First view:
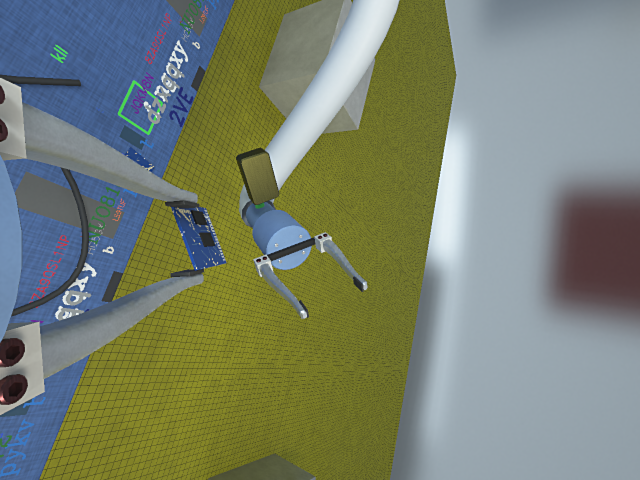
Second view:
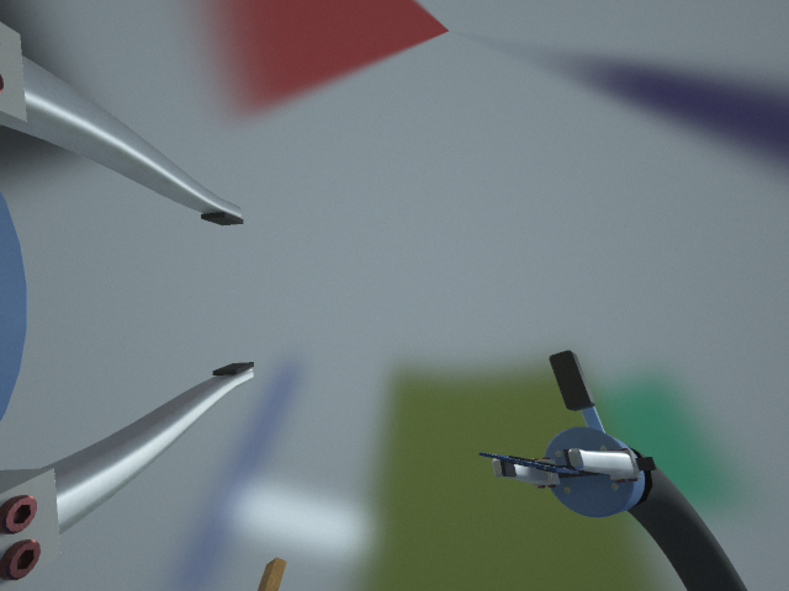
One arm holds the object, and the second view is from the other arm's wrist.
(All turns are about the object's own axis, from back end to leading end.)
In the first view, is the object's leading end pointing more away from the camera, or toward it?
away
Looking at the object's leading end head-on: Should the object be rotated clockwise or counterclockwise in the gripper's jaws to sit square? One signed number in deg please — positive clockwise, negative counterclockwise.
-17
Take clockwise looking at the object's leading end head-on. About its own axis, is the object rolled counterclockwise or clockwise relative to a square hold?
clockwise
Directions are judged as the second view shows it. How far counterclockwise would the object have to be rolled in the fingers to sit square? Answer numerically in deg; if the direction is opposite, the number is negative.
17
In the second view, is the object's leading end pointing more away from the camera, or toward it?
toward
